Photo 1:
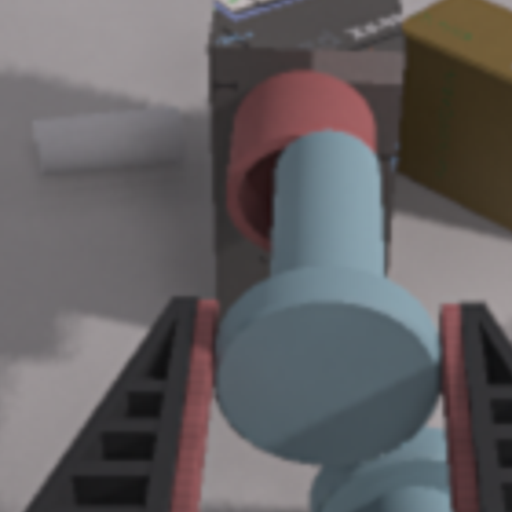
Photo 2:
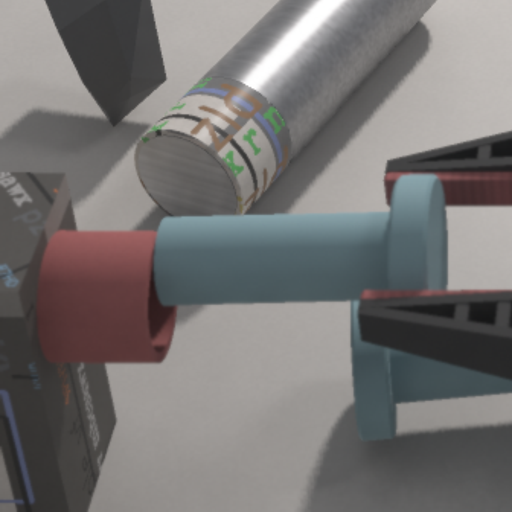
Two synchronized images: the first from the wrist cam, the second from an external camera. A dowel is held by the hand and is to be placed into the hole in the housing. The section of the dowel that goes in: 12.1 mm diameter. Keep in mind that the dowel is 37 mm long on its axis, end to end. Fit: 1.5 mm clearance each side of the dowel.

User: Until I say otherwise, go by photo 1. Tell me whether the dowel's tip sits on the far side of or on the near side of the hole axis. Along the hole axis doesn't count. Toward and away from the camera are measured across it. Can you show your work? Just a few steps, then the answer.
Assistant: Photo 1: leading end at (328,175), hole at (301,199)
Photo 2: leading end at (166,261), hole at (162,297)
Let g be the gap along the axis, d the offset away from photo 1's camera, and s the offset to the right in photo 1
s ≈ 3.0 mm
In photo 1 it looks -2.9 mm out along the axis: 0.58 g + 0.81 d - 0.01 s = -2.9
In photo 2 it looks 0.3 mm out along the axis: 0.97 g + 0.16 d + 0.18 s = 0.3
Solving: g = 0.4 mm, d = -3.8 mm
Answer: Near side

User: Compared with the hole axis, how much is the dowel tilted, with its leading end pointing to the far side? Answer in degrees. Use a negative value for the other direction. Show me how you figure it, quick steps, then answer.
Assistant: Leading end at (328,175)
30 mm back along its center line: (327,339)
If it were straight, that would be at (324,347)
The difference has a component of 8.0 px to the near side
At about 7.47 px/mm, that's 8.0 / 7.47 = 1.1 mm
Its tail end leans asin(1.1 / 30) = 2° that way, so its leading end points to the far side
Answer: 2

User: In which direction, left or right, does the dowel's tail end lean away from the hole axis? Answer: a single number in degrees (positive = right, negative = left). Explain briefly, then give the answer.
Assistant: Leading end at (328,175)
30 mm back along its center line: (327,339)
If it were straight, that would be at (324,347)
The difference has a component of 2.8 px right
At about 10.03 px/mm, that's 2.8 / 10.03 = 0.3 mm
Its tail end leans asin(0.3 / 30) = 1° that way, so its leading end points left
Answer: 1
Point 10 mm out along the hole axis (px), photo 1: (299,250)
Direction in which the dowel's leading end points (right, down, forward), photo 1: [0.00, -0.63, 0.77]
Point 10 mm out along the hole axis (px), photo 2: (235,297)
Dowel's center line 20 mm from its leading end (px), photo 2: (311,257)
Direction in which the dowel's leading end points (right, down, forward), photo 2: [-1.00, 0.02, 0.00]
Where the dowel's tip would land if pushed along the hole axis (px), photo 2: (163,261)
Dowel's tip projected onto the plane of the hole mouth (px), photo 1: (328,173)
